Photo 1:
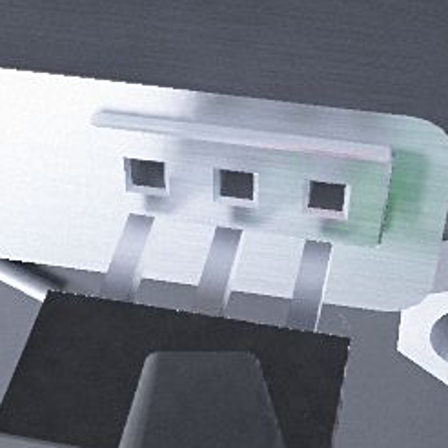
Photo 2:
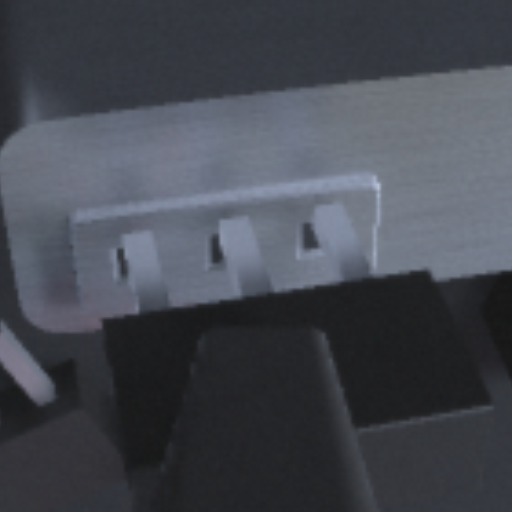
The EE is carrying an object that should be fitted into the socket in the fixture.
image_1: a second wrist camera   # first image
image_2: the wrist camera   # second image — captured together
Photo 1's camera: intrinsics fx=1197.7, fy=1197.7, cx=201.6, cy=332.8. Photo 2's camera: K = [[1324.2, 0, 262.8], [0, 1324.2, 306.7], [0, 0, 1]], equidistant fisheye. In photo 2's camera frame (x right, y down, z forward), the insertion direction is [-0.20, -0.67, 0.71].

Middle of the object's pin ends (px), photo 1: [229, 237]
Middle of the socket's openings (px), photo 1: [235, 188]
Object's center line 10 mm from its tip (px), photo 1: [213, 291]
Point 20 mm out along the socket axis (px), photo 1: [205, 296]
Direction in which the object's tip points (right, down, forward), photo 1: [0.22, -0.74, 0.63]
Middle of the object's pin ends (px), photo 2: [233, 229]
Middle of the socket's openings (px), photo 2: [229, 251]
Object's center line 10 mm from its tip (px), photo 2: [250, 281]
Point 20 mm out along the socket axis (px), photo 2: [259, 360]
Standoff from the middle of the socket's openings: 3.0 mm
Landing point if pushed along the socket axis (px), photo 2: [229, 214]
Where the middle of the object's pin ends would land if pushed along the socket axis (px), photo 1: [233, 222]
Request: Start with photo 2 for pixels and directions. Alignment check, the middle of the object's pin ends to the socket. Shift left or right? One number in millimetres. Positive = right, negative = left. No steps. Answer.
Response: -1.3
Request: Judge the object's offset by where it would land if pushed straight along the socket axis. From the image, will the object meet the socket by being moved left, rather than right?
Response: Yes
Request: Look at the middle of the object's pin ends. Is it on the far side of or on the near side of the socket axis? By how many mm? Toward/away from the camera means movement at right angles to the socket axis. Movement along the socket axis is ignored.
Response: 5.9 mm to the near side
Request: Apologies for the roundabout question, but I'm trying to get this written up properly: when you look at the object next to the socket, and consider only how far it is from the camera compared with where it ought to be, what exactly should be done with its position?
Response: Move it farther from the camera
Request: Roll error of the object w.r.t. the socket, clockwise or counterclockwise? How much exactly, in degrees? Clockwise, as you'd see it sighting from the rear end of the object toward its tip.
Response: 0.2° clockwise
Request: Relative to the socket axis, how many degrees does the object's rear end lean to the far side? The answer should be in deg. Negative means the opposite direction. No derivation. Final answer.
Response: -1.0
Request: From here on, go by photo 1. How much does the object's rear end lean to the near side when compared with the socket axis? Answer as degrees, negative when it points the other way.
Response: -1.5
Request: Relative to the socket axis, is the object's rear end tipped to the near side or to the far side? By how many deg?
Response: 1.5° to the far side
